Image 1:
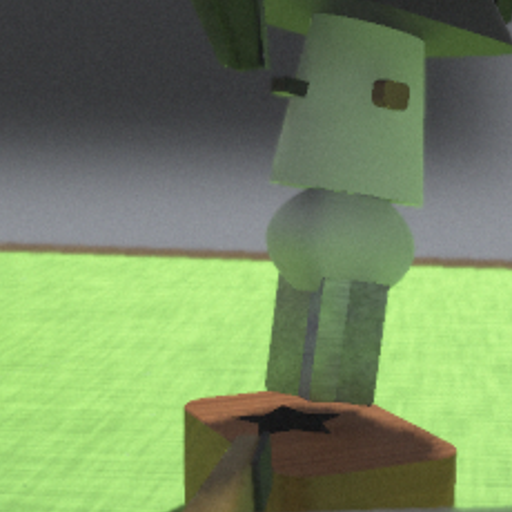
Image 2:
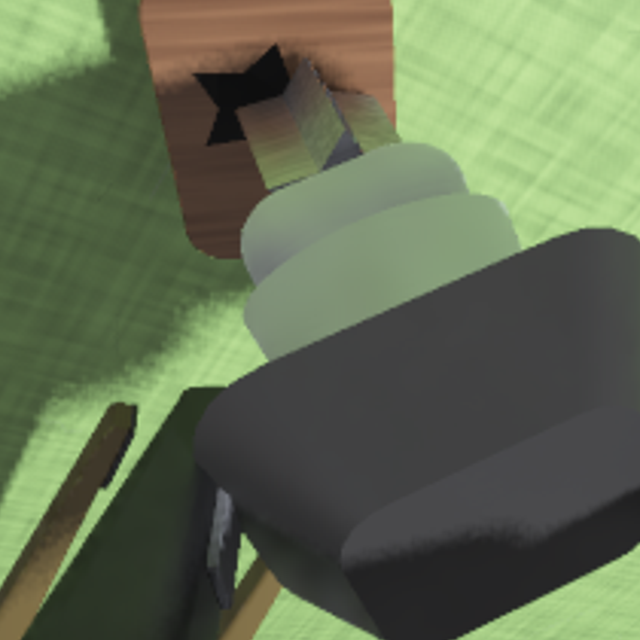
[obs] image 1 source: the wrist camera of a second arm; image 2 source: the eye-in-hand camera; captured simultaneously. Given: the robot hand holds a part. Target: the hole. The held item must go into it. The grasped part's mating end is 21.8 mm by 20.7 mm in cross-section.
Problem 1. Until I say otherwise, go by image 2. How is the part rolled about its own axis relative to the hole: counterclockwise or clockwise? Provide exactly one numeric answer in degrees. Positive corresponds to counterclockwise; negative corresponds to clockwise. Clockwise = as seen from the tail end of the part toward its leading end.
14

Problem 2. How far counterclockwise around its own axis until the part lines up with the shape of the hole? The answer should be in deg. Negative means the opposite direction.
-14

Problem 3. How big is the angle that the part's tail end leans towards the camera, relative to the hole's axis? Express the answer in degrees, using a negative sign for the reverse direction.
5

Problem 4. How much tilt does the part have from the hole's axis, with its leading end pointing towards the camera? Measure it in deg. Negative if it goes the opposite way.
-5

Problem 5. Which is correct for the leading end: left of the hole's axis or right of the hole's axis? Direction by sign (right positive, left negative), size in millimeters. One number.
6.8

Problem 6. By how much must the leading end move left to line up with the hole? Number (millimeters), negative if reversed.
6.8

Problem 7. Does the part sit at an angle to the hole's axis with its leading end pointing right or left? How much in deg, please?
10° left

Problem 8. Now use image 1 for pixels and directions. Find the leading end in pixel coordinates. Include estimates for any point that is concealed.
(322, 397)

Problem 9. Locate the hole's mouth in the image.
(289, 420)

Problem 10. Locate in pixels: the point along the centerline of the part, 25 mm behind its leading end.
(338, 269)

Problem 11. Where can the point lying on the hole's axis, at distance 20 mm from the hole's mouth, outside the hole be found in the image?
(290, 319)

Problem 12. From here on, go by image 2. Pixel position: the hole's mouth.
(260, 106)

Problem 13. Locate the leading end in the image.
(306, 120)

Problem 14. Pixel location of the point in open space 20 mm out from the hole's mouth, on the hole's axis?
(267, 183)

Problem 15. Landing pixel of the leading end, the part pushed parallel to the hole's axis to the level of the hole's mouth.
(304, 105)

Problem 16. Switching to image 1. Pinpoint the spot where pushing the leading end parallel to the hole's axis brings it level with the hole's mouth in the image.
(321, 417)

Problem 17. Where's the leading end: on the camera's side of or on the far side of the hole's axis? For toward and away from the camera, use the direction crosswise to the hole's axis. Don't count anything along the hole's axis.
far side

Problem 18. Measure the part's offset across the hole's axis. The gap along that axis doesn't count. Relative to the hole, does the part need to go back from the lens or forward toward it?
Forward toward the lens, 2.4 mm.
